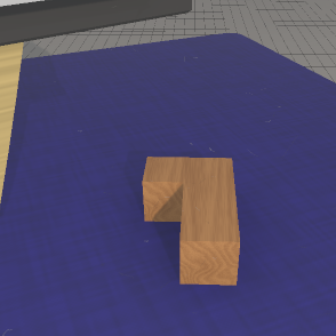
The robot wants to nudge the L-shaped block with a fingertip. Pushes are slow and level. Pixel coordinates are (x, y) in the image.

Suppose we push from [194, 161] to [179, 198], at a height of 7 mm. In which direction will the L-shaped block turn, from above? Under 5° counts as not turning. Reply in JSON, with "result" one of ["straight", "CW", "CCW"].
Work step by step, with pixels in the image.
In the image, it goes mostly down.
The center of mass is at [198, 208]. Projected to the push's height, it's at [197, 217].
The push's line passes left of the center of mass.
Pushing down, left of the center of mass, turns it counterclockwise.
Answer: {"result": "CCW"}
